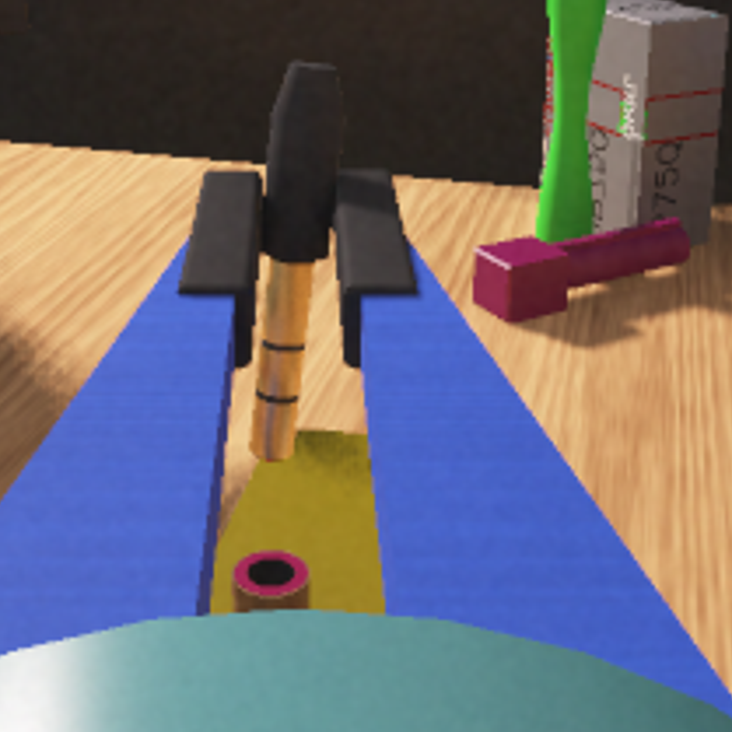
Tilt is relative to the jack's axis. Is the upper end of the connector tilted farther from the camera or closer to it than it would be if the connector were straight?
farther
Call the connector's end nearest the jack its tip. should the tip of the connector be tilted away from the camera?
yes
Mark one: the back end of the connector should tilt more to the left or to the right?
left
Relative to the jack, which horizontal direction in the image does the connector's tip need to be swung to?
Right
